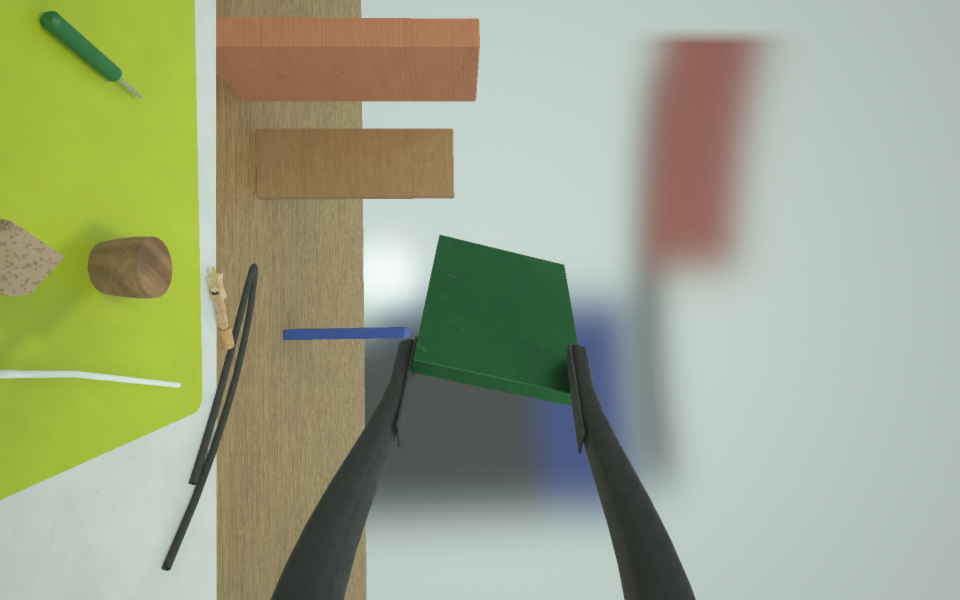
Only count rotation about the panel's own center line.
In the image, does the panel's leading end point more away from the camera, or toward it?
away
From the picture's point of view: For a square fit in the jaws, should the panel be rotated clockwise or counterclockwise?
counterclockwise
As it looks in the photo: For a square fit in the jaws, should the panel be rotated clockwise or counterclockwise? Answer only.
counterclockwise
